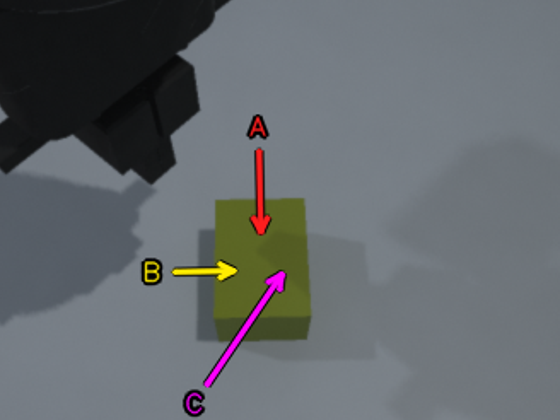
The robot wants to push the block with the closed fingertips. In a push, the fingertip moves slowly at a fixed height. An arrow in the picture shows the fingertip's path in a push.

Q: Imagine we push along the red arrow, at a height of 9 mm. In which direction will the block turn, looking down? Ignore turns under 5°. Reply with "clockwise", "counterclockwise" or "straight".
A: straight

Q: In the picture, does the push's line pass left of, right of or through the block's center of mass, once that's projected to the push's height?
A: Through it

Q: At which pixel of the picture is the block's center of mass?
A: (261, 270)

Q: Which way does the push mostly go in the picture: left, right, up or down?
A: down
